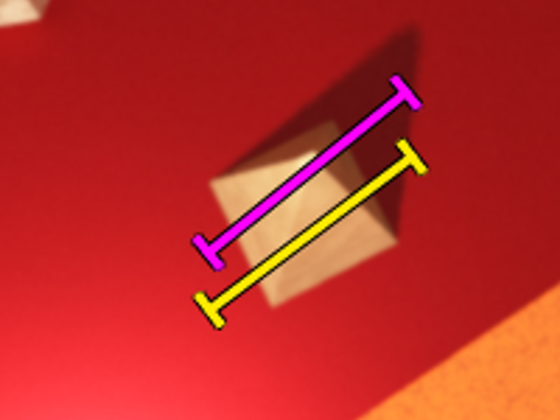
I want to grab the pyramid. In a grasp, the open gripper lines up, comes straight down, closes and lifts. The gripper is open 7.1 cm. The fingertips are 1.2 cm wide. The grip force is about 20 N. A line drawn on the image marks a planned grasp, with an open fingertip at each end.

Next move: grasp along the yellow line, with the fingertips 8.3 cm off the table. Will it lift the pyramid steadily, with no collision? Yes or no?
No
